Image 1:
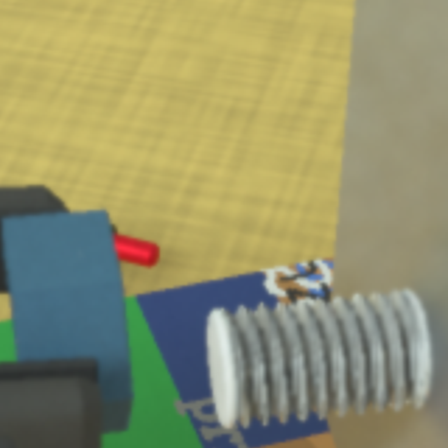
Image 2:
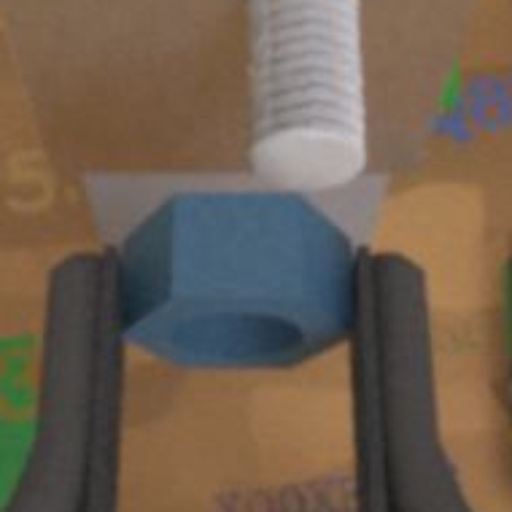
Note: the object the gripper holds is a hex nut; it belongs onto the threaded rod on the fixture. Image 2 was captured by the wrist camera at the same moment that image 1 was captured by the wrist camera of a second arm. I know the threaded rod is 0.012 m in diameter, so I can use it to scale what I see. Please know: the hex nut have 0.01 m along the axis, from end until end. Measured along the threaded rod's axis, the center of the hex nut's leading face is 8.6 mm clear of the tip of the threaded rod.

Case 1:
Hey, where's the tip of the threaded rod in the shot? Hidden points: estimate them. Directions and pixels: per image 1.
(217, 369)

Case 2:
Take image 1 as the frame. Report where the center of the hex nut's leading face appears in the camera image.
(118, 322)

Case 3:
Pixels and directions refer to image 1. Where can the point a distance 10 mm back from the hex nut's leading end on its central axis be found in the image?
(17, 332)

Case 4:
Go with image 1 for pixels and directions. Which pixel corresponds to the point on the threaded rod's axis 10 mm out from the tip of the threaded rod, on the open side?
(114, 380)

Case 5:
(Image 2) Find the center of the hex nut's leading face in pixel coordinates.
(237, 237)

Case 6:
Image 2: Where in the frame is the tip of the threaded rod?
(307, 164)

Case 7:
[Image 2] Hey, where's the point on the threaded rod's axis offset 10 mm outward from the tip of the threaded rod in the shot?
(310, 255)

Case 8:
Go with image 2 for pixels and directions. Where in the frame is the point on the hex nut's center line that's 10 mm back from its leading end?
(237, 334)

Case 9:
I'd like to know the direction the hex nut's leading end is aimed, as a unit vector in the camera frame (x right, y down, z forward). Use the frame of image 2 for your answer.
[0.00, -0.93, 0.37]

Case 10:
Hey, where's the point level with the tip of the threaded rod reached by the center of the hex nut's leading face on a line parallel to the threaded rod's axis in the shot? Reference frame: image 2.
(237, 159)

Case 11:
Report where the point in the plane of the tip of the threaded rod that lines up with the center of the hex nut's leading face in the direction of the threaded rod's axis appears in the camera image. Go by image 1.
(204, 313)

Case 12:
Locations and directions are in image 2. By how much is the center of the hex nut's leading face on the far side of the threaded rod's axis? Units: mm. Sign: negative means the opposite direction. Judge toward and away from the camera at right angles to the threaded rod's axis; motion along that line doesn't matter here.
-1.4

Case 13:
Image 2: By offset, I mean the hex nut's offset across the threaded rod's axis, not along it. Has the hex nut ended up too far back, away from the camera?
No

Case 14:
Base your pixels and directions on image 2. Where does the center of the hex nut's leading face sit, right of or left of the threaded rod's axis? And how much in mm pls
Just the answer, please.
7.1 mm left

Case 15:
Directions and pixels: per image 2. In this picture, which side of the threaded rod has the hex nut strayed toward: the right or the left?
It has strayed toward the left.
